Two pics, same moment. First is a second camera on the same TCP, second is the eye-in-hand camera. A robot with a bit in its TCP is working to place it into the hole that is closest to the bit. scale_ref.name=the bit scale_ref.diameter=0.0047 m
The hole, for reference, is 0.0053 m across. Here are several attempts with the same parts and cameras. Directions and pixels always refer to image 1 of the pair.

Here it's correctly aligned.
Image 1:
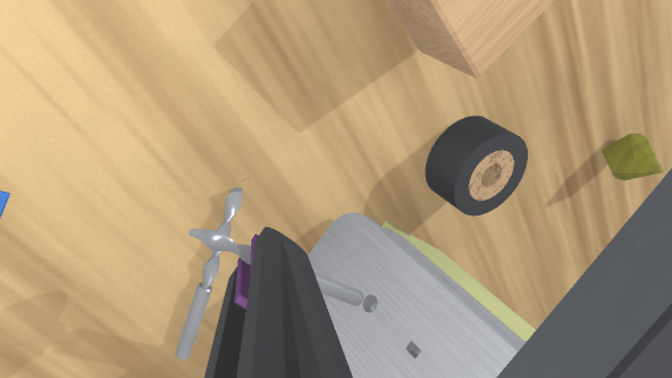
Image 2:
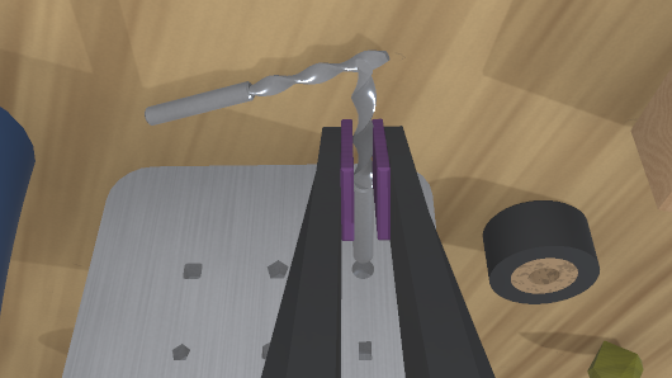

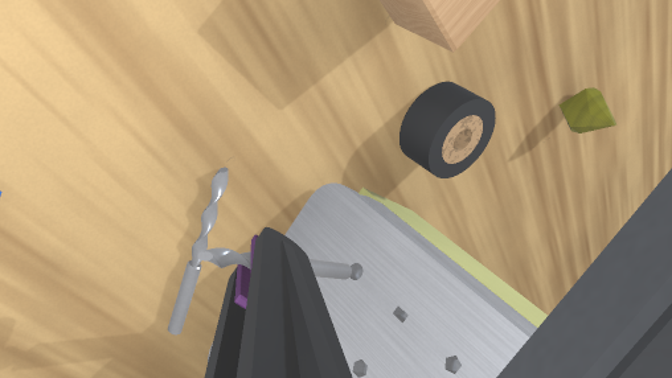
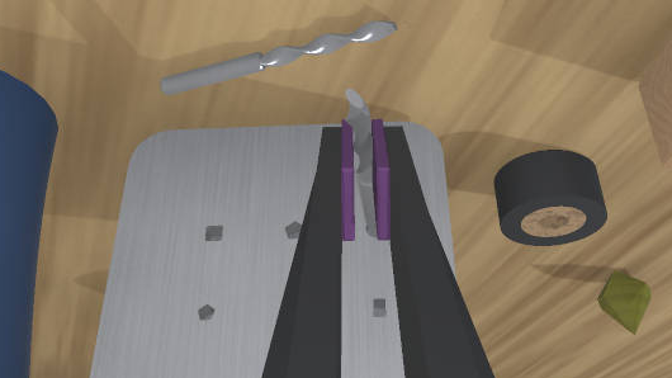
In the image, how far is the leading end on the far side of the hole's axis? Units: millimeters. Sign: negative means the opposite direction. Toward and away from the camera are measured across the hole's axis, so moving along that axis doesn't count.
-1.5
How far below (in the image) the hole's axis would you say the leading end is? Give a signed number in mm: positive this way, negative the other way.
0.8
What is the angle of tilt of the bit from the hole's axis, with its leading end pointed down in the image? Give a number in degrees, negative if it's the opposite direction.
-5.3
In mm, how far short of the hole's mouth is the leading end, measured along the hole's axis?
6.9 mm

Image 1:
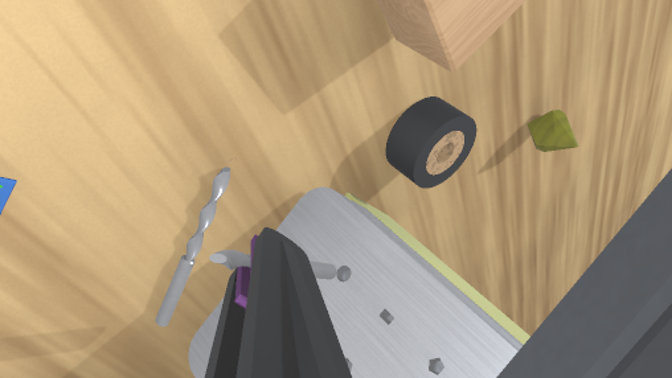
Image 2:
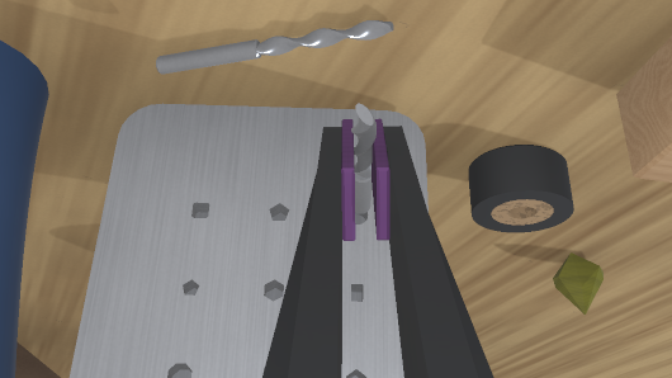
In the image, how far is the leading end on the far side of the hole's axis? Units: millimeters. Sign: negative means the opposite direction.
-3.1
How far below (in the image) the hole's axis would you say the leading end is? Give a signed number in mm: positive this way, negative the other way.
0.9
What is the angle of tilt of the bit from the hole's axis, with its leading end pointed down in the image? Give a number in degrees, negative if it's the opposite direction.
-5.6
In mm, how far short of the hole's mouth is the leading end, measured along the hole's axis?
12.9 mm
